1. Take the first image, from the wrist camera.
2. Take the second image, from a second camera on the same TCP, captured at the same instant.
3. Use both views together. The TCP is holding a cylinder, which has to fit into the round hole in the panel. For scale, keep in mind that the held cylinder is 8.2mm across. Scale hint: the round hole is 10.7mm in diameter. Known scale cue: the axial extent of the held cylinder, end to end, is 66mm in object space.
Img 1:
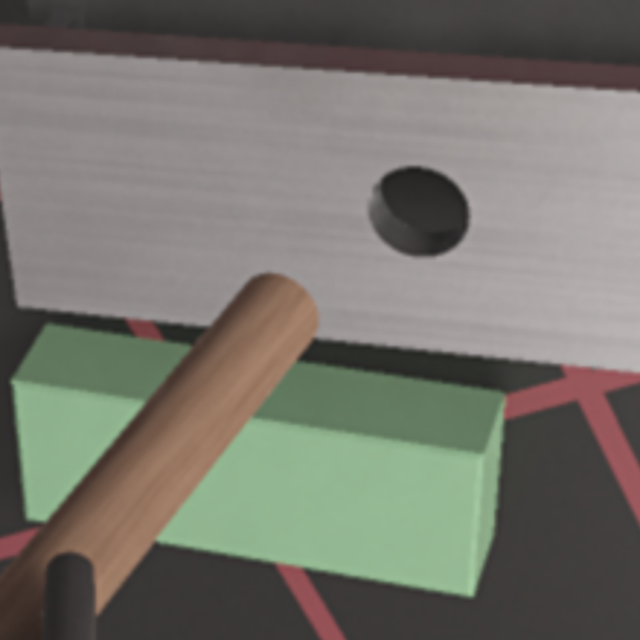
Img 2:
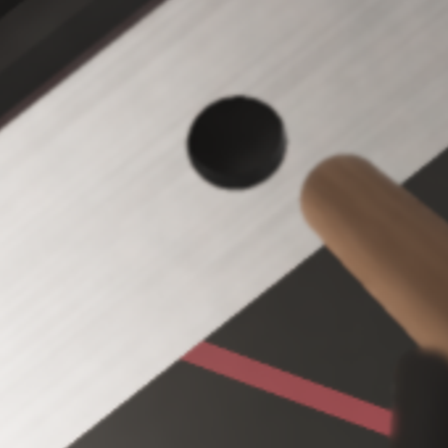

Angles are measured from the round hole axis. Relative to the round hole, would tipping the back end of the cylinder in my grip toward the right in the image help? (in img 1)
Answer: Yes
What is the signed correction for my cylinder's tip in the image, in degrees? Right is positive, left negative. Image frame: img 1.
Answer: -8.8°
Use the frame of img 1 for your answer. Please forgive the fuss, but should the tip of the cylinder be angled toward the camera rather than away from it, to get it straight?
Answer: No
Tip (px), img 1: (279, 310)
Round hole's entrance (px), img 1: (418, 212)
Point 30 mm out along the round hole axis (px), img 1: (345, 380)
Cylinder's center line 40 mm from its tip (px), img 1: (73, 564)
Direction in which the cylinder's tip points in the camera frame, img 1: [0.47, -0.63, 0.62]
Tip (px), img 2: (343, 197)
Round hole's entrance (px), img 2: (237, 143)
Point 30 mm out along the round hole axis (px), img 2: (262, 253)
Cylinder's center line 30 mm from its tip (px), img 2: (445, 291)
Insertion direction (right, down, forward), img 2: [-0.22, -0.26, 0.94]
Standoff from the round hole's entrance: 24.1 mm
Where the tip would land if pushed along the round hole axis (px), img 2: (312, 116)
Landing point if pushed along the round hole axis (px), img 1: (342, 181)
